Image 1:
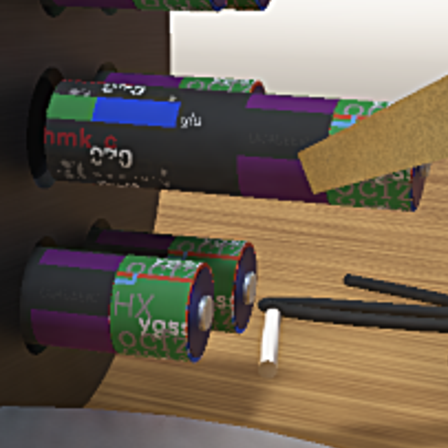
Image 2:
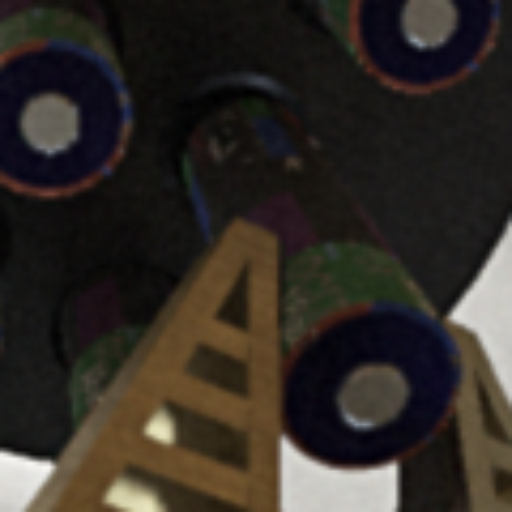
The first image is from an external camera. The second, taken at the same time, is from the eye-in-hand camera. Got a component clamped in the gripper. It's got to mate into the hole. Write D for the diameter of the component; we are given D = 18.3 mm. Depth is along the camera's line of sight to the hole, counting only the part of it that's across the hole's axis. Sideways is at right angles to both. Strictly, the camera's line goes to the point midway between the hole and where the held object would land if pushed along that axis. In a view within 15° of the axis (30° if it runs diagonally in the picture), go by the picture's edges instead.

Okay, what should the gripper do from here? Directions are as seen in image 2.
Shift the component 1 mm left and 1 mm towards the camera. Then push it straight in.
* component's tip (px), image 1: (60, 130)
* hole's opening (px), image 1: (49, 128)
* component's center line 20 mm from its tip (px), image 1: (165, 138)
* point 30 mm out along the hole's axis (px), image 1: (207, 139)
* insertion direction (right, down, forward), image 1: [-0.92, -0.11, 0.38]
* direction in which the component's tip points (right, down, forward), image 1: [-0.93, -0.12, 0.36]
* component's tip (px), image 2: (248, 161)
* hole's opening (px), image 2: (237, 151)
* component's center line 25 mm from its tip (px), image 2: (284, 230)
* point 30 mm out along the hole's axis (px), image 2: (281, 237)
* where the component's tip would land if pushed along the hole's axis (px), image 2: (245, 155)
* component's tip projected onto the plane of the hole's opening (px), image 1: (46, 129)
